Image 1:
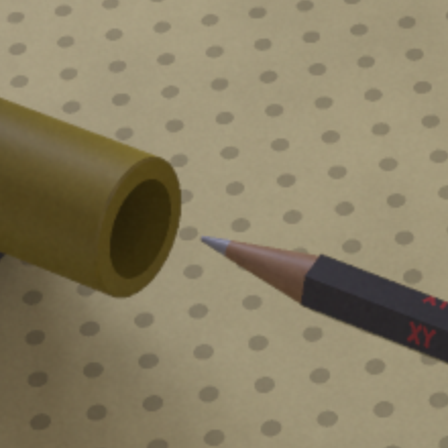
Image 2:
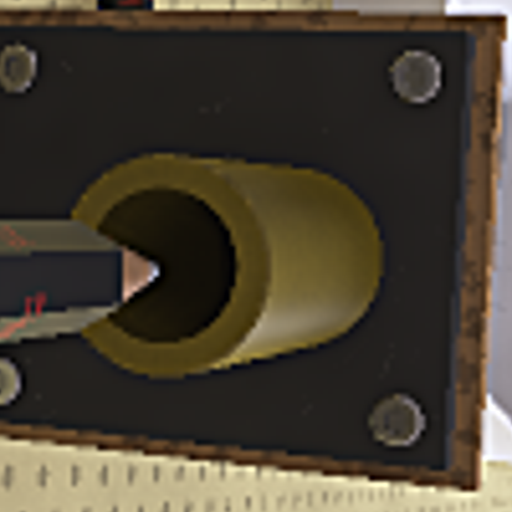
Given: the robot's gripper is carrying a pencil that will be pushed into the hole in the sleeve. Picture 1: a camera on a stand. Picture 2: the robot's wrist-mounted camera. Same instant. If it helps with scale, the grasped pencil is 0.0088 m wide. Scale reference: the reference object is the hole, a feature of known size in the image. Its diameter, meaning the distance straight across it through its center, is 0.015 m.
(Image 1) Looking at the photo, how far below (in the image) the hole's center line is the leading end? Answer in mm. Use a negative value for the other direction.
-1.9
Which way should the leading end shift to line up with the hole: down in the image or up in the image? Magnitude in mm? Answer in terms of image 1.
down, 1.9 mm
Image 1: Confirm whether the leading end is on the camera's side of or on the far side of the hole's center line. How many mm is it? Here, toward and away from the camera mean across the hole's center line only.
camera's side, 2.6 mm
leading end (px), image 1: (202, 238)
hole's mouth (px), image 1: (140, 229)
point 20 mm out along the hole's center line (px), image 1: (256, 274)
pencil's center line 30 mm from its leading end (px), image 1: (383, 308)
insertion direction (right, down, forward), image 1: [-0.88, -0.38, 0.28]
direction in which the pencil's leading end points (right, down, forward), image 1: [-0.88, -0.38, 0.28]
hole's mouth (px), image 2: (161, 265)
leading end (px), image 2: (155, 270)
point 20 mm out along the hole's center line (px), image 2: (87, 269)
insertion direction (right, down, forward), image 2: [0.42, 0.01, 0.91]
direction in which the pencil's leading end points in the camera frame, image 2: [0.42, 0.01, 0.91]
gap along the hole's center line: 11.4 mm
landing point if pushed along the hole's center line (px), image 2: (193, 268)
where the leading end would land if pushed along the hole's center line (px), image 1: (136, 213)
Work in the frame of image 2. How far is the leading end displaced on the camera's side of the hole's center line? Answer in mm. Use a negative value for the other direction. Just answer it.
3.2
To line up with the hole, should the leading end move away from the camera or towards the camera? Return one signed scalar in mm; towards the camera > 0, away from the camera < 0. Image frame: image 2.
-3.2
